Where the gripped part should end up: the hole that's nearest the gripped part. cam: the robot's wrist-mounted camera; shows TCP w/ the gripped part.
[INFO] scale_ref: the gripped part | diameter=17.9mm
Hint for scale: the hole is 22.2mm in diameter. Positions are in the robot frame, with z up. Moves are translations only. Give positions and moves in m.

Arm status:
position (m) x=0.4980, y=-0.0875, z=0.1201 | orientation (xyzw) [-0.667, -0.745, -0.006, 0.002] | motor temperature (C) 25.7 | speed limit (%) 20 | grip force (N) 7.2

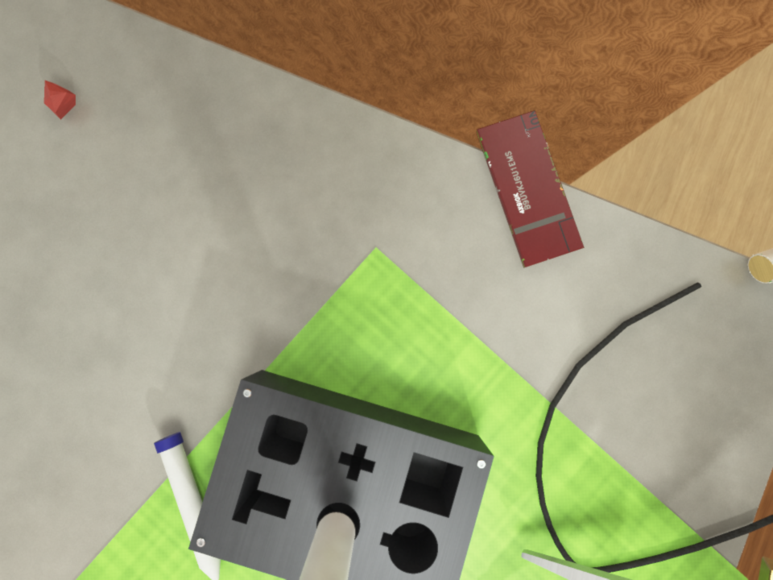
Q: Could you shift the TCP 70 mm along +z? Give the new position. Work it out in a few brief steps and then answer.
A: Now at x=0.4980, y=-0.0875, z=0.1201
Move by x=0.0000, y=0.0000, z=0.0700
x: 0.4980 + 0.0000 = 0.4980
y: -0.0875 + 0.0000 = -0.0875
z: 0.1201 + 0.0700 = 0.1901
Answer: x=0.4980, y=-0.0875, z=0.1901
